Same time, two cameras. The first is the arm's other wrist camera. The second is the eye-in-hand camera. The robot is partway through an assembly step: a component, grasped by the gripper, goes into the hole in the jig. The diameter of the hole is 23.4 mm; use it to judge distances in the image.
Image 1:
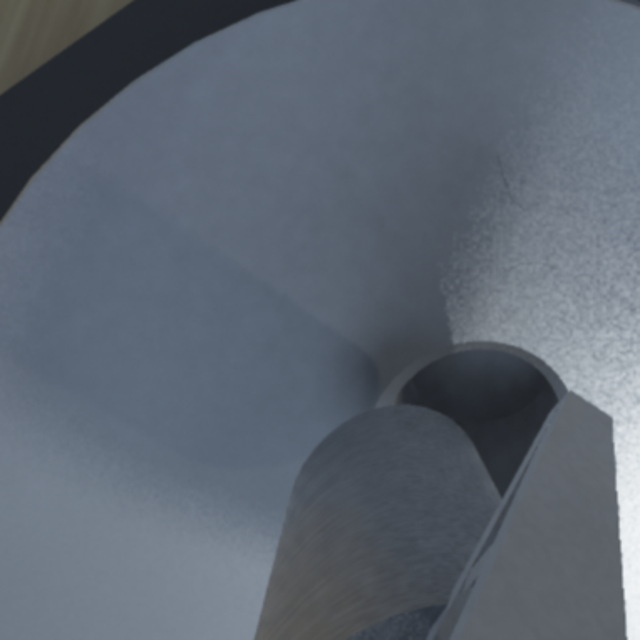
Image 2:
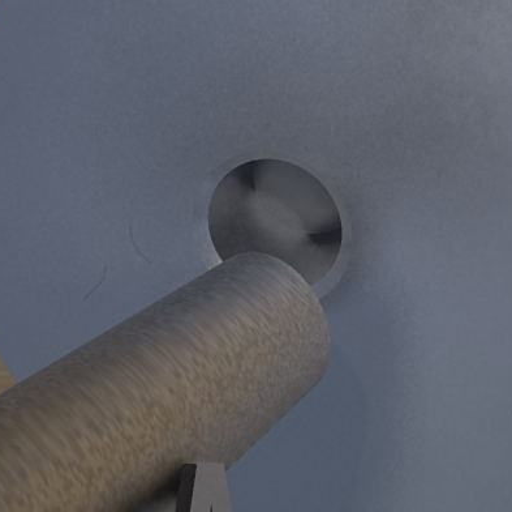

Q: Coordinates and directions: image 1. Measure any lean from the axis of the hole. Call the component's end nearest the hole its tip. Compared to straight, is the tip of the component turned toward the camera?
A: No

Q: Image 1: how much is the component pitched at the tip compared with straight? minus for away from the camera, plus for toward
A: -18°

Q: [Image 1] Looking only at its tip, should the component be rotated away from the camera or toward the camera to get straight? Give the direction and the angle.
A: Toward the camera, 18°

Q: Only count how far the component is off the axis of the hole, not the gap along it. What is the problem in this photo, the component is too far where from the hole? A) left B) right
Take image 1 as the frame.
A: A

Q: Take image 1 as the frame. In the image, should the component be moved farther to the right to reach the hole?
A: Yes

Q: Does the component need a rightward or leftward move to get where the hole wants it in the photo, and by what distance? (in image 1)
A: Rightward, 8.8 mm

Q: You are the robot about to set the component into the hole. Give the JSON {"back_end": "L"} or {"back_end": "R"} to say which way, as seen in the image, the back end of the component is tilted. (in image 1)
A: {"back_end": "R"}
